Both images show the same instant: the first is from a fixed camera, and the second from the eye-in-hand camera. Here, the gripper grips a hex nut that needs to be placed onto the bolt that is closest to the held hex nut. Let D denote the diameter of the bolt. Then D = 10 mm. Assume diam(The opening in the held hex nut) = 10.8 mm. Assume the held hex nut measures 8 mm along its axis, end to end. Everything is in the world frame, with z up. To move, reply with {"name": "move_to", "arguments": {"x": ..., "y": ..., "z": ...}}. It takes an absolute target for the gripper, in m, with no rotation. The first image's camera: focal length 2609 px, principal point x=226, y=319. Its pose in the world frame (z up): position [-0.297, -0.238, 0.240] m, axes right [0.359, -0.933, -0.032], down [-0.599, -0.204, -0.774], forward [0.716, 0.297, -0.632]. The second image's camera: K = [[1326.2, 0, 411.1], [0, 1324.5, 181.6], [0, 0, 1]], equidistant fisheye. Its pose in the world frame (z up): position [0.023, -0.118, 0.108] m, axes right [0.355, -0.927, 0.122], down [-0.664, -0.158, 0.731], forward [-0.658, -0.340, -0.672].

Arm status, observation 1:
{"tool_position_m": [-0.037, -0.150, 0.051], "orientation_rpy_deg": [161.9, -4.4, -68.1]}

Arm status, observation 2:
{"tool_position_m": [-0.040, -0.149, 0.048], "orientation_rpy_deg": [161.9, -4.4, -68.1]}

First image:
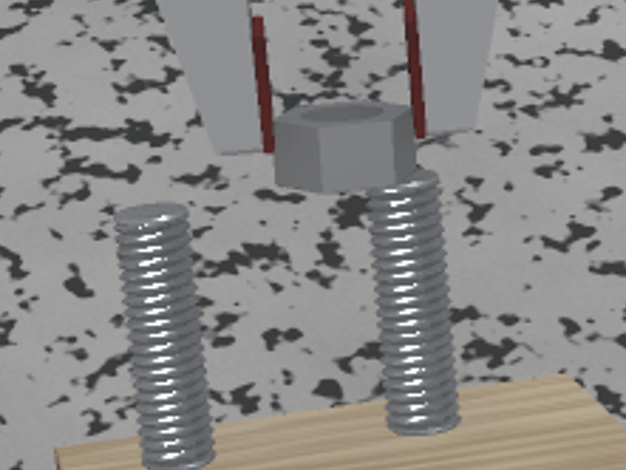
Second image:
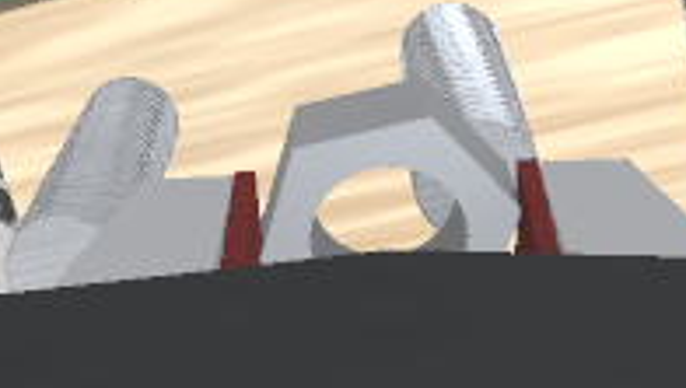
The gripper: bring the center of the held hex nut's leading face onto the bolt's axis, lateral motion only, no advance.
{"name": "move_to", "arguments": {"x": -0.037, "y": -0.156, "z": 0.049}}
